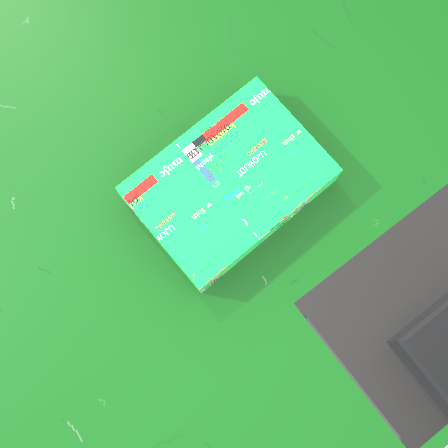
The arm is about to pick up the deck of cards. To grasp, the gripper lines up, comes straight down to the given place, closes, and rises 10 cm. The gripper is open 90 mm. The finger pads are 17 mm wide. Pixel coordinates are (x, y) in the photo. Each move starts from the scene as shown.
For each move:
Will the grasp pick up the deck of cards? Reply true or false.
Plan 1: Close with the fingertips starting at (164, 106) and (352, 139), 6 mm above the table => false
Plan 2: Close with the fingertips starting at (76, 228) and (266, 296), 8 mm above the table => false
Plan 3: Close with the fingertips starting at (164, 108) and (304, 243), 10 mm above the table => true
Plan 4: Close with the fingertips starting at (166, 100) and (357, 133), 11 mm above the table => false
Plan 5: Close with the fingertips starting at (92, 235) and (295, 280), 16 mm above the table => false
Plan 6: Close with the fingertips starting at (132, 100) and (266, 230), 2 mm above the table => false
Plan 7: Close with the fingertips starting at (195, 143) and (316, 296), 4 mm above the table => false
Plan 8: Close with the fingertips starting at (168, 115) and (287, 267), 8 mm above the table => true
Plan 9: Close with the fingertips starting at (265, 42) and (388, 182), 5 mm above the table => false
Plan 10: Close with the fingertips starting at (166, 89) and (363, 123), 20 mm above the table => false
